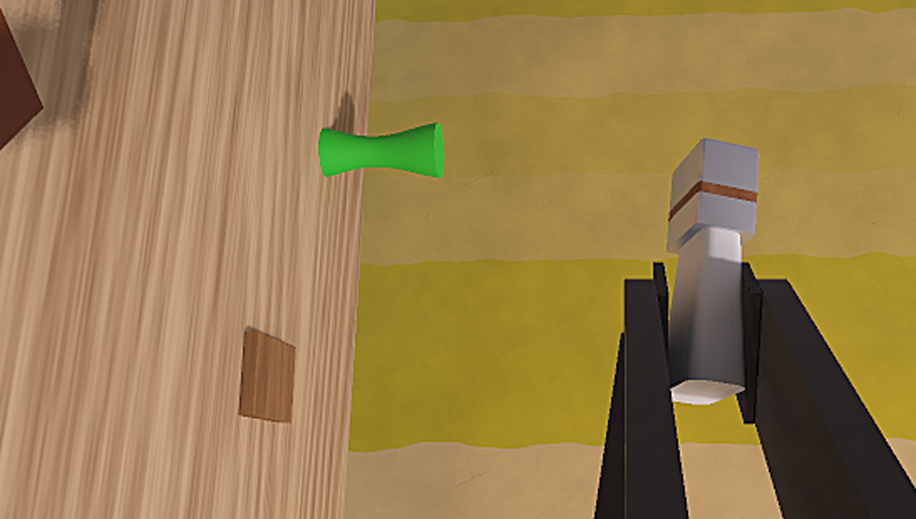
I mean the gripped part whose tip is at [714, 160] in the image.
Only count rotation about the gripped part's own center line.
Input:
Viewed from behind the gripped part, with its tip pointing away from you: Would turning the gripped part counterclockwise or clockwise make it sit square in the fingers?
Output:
Counterclockwise
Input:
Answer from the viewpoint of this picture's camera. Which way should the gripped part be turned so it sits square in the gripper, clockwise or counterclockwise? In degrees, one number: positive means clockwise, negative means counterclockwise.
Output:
-16
